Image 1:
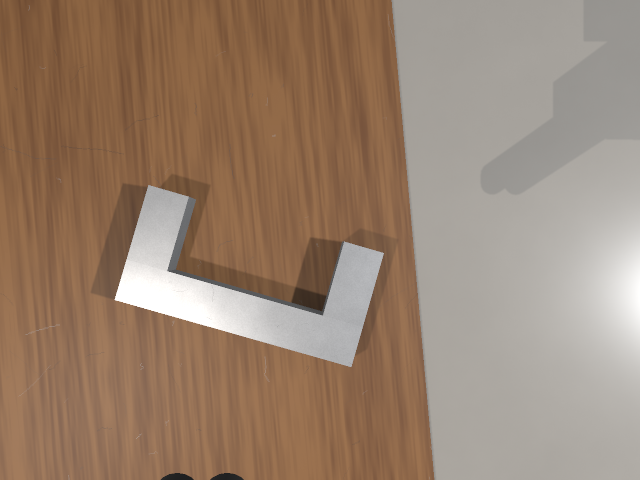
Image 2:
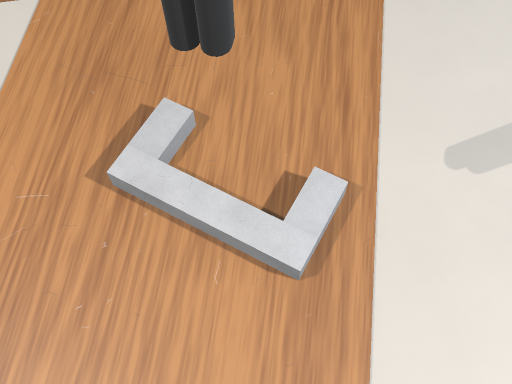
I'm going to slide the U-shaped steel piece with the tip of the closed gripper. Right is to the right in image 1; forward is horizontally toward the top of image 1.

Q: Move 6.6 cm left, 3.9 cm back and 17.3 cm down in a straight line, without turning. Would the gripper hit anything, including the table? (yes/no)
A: no
